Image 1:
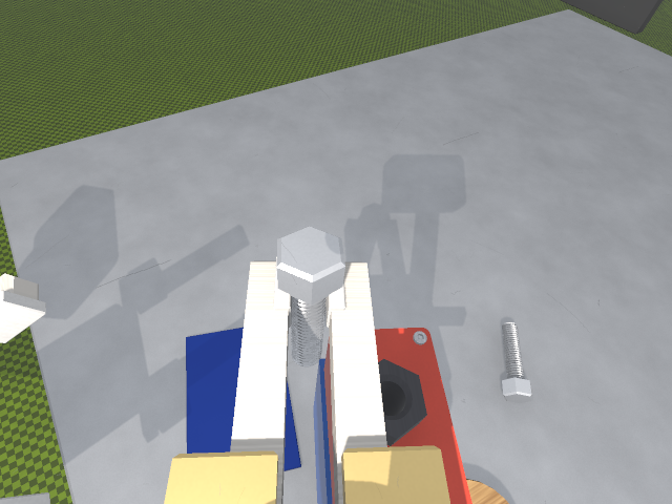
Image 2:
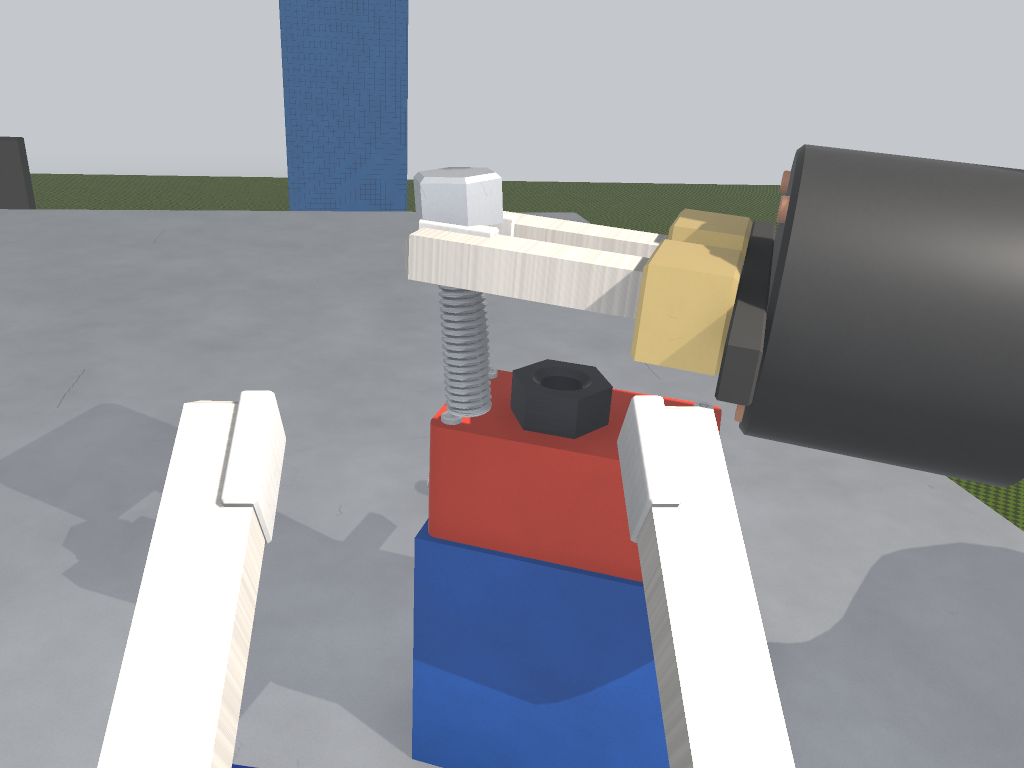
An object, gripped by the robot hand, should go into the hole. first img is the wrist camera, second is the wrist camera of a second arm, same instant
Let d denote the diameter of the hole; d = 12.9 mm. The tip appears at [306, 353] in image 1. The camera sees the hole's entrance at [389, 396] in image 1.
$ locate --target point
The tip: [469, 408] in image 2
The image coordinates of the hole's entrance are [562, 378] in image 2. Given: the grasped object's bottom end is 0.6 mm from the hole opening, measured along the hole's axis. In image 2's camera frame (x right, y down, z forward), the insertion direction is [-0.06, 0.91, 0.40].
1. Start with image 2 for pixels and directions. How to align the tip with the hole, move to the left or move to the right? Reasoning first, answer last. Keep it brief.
Tip at [469, 408], hole at [562, 378]
Gap along the axis ≈ 0.6 mm
Pushed straight in, it lands at [468, 410]
Its miss has a component of 90.5 px to the left
Scale that way ≈ 3.67 px/mm
Offset = 90.5 / 3.67 = 24.7 mm
Answer: right
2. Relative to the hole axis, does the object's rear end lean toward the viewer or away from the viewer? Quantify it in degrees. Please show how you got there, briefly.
Tip at [469, 408]
50 mm back along its center line: [458, 213]
If it were straight, that would be at [477, 215]
The difference has a component of 1.1 px away from the viewer
At about 0.97 px/mm, that's 1.1 / 0.97 = 1.1 mm
Its rear end leans asin(1.1 / 50) = 1° that way, so its tip points toward the viewer
Answer: away, 1°
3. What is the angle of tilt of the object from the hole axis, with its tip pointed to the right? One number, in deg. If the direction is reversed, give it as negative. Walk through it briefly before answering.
Tip at [469, 408]
50 mm back along its center line: [458, 213]
If it were straight, that would be at [477, 215]
The difference has a component of 18.6 px to the left
At about 4.27 px/mm, that's 18.6 / 4.27 = 4.4 mm
Its rear end leans asin(4.4 / 50) = 5° that way, so its tip points to the right
Answer: 5
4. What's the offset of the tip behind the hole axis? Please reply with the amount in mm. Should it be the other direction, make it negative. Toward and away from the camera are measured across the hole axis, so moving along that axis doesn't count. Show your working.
Image 2: tip at [469, 408], hole at [562, 378]
Image 1: tip at [306, 353], hole at [389, 396]
Let g be the gap along the axis, d the offset away from image 2's camera, and s the offset to the right in image 2
s ≈ -24.6 mm
In image 2 it looks -9.9 mm out along the axis: 0.92 g + 0.39 d + 0.02 s = -9.9
In image 1 it looks -34.9 mm across the axis (right is positive): 0.6 d + 0.8 s = -34.9
Solving: g = 0.5 mm, d = -25.4 mm
Answer: -25.4
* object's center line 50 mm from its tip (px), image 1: [309, 271]
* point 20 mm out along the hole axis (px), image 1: [401, 377]
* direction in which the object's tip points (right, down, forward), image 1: [-0.07, 0.68, 0.73]
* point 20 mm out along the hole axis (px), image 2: [568, 312]
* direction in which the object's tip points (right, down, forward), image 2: [0.03, 0.93, 0.38]
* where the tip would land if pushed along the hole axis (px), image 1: [306, 354]
